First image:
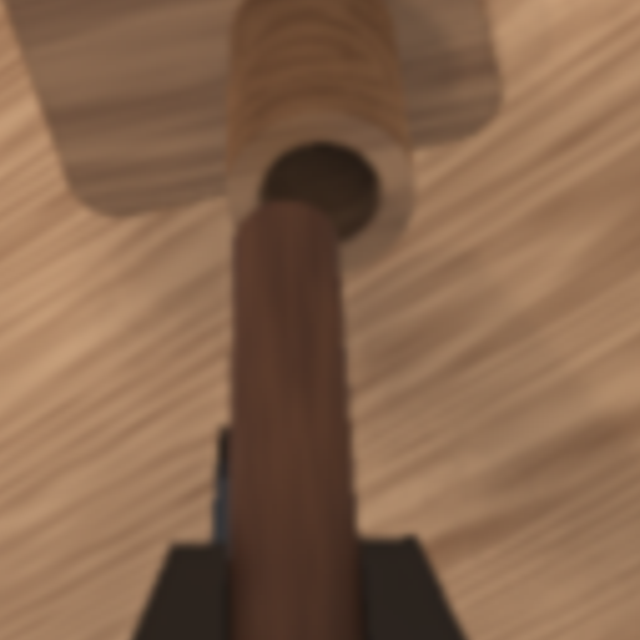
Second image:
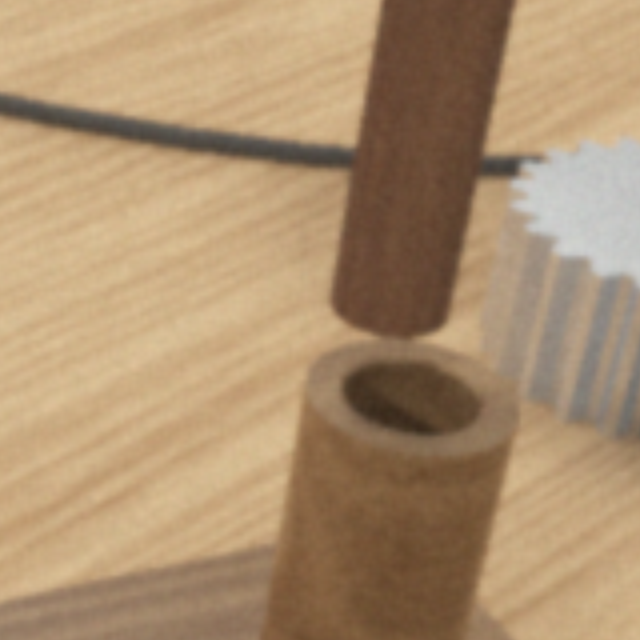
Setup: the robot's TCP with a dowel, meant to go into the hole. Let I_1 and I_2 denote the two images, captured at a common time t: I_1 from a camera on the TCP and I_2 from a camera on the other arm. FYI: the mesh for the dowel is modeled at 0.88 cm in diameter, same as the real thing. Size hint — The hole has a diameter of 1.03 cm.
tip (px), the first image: (285, 246)
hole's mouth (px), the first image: (321, 195)
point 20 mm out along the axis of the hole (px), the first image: (329, 330)
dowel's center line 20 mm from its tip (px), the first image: (289, 391)
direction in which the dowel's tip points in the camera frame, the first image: [-0.02, -0.41, 0.91]
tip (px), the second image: (388, 307)
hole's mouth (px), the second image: (411, 394)
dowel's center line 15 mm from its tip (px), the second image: (424, 124)
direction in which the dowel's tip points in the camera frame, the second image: [-0.02, 0.83, 0.56]
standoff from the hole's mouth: 7.9 mm
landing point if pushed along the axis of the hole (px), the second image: (371, 396)
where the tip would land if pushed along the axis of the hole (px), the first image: (284, 196)

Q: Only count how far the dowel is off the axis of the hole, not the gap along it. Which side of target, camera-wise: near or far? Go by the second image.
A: Near.

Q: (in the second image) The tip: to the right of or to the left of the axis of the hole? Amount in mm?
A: 2.9 mm left

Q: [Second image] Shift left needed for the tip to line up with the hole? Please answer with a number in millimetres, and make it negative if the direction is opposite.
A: -2.9

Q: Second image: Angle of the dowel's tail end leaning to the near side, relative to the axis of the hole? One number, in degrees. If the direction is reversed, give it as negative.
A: 0

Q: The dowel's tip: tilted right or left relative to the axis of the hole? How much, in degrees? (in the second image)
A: 0°
